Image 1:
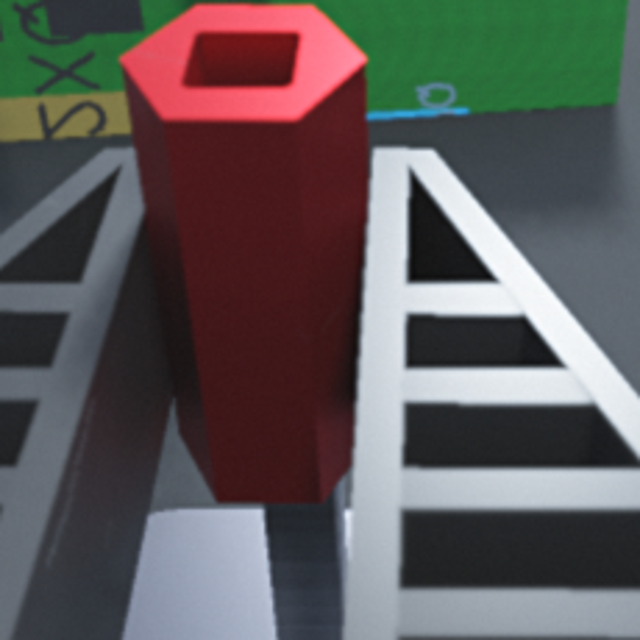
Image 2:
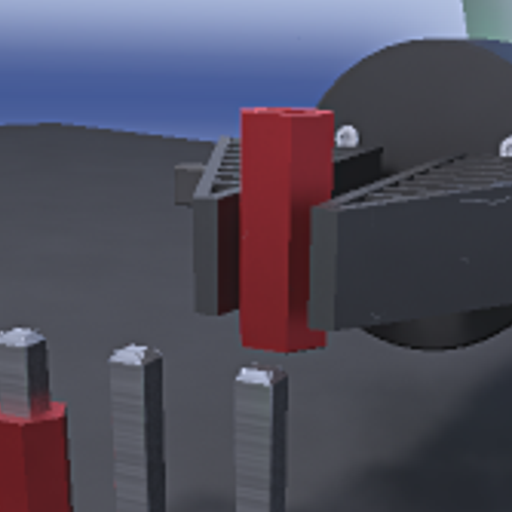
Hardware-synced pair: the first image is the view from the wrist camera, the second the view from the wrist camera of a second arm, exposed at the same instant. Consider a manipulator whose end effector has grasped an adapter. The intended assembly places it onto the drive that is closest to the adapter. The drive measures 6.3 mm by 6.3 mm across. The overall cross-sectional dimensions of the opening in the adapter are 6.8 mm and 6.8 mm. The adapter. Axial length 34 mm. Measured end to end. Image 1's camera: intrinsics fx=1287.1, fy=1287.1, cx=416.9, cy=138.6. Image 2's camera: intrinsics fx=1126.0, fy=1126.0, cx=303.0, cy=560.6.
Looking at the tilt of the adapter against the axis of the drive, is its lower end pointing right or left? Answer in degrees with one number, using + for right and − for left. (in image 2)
0

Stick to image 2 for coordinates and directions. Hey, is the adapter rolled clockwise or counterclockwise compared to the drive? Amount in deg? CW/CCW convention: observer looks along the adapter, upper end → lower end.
0°

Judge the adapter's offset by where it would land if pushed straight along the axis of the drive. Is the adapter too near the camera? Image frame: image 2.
No

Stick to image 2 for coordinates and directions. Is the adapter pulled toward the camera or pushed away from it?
pushed
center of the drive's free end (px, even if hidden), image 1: [297, 411]
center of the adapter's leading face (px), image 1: [278, 437]
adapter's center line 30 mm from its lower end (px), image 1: [247, 107]
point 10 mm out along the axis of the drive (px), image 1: [290, 319]
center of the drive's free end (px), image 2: [261, 367]
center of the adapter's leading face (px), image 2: [282, 341]
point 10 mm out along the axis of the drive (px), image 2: [262, 302]
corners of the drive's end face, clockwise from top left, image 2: [239, 369], [254, 361], [284, 365], [269, 374]
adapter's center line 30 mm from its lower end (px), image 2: [286, 137]
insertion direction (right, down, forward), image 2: [-0.03, 0.90, 0.43]
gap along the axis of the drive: 3.0 mm
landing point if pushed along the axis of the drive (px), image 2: [282, 360]
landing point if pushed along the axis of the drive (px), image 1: [280, 464]

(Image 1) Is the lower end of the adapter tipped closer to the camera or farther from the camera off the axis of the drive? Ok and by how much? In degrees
0°

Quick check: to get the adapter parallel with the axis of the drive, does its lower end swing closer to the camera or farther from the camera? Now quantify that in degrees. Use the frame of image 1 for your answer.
0°

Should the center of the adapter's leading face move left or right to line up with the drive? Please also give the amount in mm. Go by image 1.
right, 1.7 mm

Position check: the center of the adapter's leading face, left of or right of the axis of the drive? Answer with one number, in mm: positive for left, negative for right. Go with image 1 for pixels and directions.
+1.7
